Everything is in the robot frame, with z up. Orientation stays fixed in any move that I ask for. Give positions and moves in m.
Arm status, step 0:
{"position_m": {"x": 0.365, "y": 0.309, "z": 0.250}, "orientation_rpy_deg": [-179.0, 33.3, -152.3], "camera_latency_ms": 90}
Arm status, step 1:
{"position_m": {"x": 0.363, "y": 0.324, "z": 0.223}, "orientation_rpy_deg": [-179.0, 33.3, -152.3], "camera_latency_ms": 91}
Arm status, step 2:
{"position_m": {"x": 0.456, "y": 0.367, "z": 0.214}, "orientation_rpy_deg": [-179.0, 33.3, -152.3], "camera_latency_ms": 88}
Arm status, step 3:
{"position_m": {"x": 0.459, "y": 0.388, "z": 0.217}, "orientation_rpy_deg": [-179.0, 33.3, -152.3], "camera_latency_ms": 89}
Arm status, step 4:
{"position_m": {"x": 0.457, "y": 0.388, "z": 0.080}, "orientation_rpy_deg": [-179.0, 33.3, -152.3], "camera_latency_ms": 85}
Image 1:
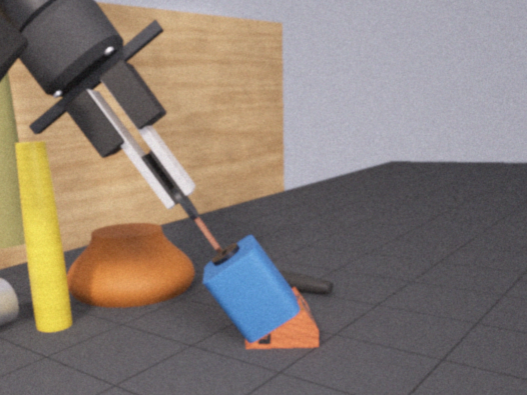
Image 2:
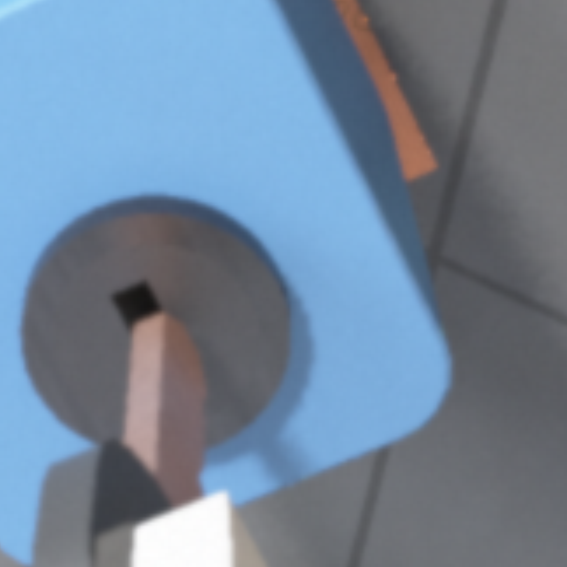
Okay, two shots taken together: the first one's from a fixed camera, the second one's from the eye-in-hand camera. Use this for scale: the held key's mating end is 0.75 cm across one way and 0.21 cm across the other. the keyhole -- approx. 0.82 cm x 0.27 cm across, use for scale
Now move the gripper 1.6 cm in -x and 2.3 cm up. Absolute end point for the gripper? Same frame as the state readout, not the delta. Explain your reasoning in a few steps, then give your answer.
Now at {"x": 0.457, "y": 0.388, "z": 0.080}
Move by {"x": -0.016, "y": 0.000, "z": 0.023}
x: 0.457 - 0.016 = 0.441
y: 0.388 + 0.000 = 0.388
z: 0.080 + 0.023 = 0.103
Answer: {"x": 0.441, "y": 0.388, "z": 0.103}
